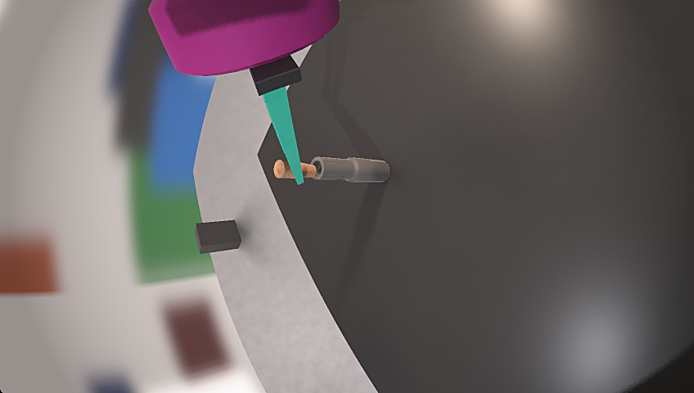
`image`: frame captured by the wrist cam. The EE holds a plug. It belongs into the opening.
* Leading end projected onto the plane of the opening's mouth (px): [314, 171]
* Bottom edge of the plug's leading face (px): [311, 177]
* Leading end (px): [312, 171]
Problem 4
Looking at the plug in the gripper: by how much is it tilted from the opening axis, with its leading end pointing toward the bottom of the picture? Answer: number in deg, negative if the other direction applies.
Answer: 2
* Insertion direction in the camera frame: [0.70, -0.04, 0.72]
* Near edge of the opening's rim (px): [321, 168]
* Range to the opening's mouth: 22.3 cm
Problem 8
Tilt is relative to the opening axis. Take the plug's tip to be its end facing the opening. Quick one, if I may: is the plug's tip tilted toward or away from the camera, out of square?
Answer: Away
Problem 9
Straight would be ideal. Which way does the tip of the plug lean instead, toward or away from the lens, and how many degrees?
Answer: Away from the lens, 6°
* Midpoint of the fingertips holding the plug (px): [295, 173]
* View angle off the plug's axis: 47°
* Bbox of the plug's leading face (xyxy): [308, 165, 316, 177]
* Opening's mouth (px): [316, 168]
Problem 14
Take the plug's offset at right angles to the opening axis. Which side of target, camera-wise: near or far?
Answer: Far.
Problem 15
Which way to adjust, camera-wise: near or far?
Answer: Near.
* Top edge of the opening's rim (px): [317, 160]
